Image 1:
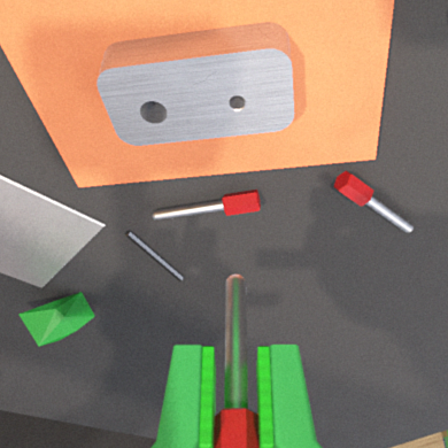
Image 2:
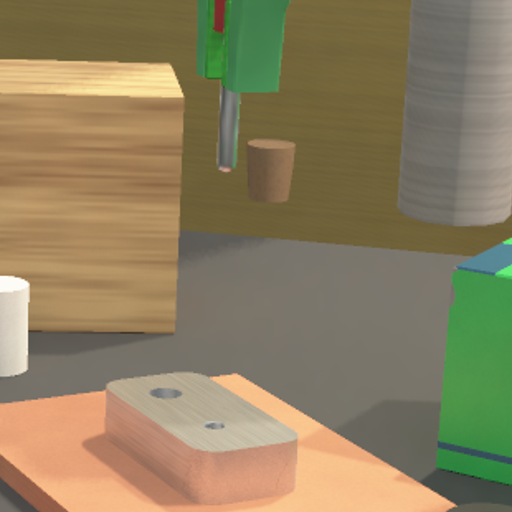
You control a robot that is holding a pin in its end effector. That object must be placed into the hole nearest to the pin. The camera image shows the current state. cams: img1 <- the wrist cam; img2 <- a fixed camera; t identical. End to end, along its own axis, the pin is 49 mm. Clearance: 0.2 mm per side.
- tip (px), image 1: (235, 276)
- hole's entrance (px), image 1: (237, 103)
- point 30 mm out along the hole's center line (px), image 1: (236, 171)
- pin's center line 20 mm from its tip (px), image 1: (236, 352)
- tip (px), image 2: (226, 171)
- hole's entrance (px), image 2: (214, 425)
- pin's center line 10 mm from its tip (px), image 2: (228, 131)
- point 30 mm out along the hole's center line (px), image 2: (219, 311)
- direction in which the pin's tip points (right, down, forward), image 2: [-0.05, 0.95, 0.31]
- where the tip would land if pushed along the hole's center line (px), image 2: (214, 425)
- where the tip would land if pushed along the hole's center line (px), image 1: (237, 103)
